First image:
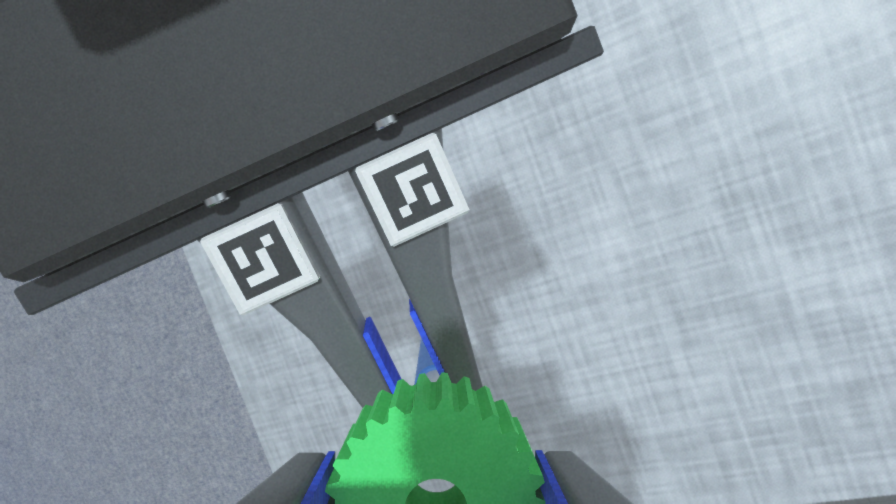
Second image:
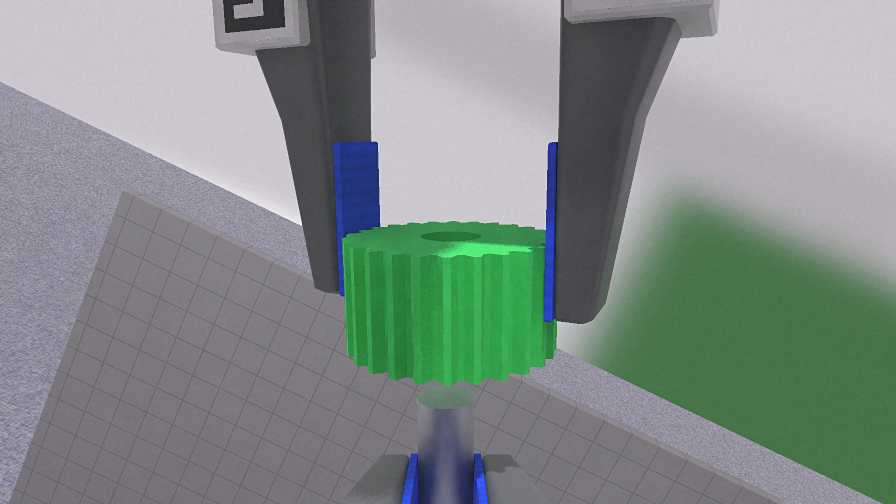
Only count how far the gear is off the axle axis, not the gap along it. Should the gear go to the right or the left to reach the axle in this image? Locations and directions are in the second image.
The left

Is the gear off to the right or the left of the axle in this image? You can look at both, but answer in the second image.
The right

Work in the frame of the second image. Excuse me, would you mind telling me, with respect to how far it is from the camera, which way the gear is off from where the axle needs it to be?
Too far from the camera

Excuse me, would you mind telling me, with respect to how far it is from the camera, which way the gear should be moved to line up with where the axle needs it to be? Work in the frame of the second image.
Nearer the camera

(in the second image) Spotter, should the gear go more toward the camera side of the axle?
Yes
